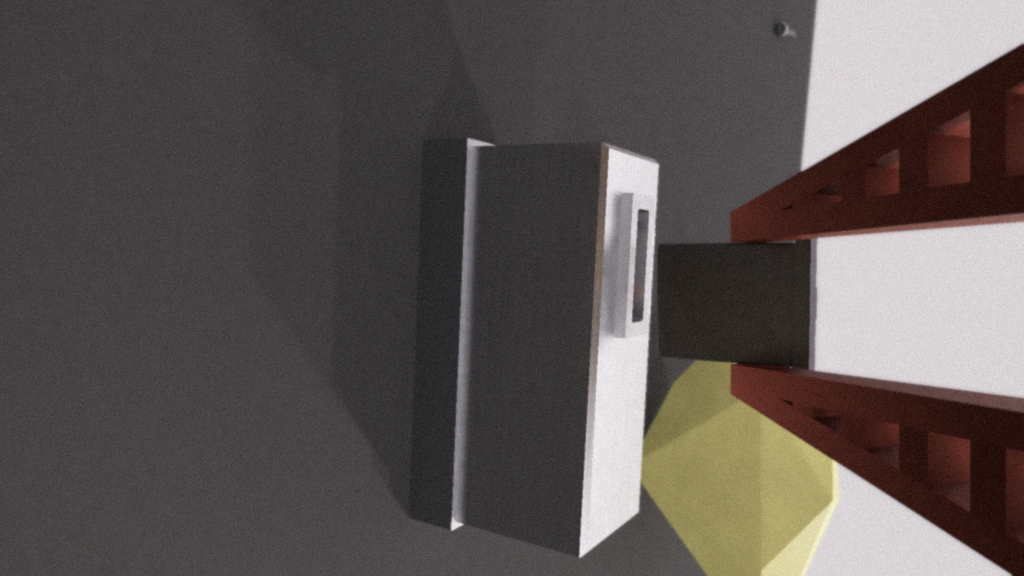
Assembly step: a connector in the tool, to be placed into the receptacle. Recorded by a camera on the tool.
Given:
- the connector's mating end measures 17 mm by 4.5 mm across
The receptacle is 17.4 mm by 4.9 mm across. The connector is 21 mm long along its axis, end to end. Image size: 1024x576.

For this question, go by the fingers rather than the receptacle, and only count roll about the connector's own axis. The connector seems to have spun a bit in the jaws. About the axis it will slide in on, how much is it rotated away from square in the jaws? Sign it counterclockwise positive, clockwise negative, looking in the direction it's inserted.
3°

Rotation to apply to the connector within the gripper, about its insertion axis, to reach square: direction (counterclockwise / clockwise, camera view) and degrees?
clockwise, 3°

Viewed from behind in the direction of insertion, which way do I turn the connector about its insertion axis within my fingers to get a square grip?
Clockwise

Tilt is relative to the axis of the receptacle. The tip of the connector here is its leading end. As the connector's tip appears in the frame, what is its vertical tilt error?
Tip tilted down

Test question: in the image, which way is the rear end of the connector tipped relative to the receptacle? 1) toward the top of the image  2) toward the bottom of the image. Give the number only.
1

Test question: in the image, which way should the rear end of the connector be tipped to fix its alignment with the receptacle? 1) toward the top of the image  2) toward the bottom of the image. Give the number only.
2

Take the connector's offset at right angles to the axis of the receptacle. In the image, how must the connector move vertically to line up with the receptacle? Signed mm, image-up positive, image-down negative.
+4.9 mm

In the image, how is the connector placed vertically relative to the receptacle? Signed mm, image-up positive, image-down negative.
-4.9 mm
